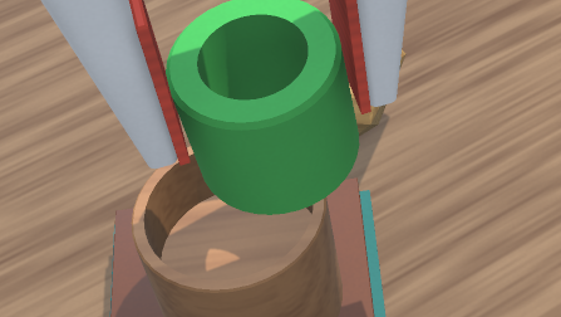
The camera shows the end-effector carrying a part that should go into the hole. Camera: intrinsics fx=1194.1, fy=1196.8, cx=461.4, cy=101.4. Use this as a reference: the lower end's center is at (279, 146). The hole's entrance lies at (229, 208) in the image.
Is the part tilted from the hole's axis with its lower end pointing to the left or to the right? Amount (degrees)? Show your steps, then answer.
Lower end at (279, 146)
20 mm back along its center line: (259, 79)
If it were straight, that would be at (263, 74)
The difference has a component of 5.0 px to the left
At about 5.82 px/mm, that's 5.0 / 5.82 = 0.9 mm
Its upper end leans asin(0.9 / 20) = 3° that way, so its lower end points to the right
Answer: Right, 3°
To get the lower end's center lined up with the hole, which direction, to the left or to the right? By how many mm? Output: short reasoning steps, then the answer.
Lower end at (279, 146), hole at (229, 208)
Gap along the axis ≈ 13.4 mm
Pushed straight in, it lands at (288, 189)
Its miss has a component of 62.4 px to the right
Scale that way ≈ 5.24 px/mm
Offset = 62.4 / 5.24 = 11.9 mm
Answer: Left, 11.9 mm
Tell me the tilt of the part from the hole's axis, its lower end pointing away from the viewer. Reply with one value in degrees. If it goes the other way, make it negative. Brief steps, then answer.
If it were straight, the part would be seen about 40° from end-on
It's seen about 38° from end-on
Its upper end leans 40 - 38 = 2° toward the viewer, so its lower end points away from the viewer
Answer: 2
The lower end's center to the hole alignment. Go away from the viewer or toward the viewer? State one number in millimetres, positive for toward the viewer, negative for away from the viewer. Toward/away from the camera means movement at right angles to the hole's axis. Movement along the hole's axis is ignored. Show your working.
Lower end at (279, 146), hole at (229, 208)
Gap along the axis ≈ 13.4 mm
Pushed straight in, it lands at (288, 189)
Its miss has a component of 2.6 px away from the viewer
Scale that way ≈ 4.08 px/mm
Offset = 2.6 / 4.08 = 0.6 mm
Answer: 0.6
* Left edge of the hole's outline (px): (144, 230)
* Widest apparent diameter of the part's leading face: 162 px
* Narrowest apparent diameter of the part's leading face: 127 px
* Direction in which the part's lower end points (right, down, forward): [0.05, 0.61, 0.79]
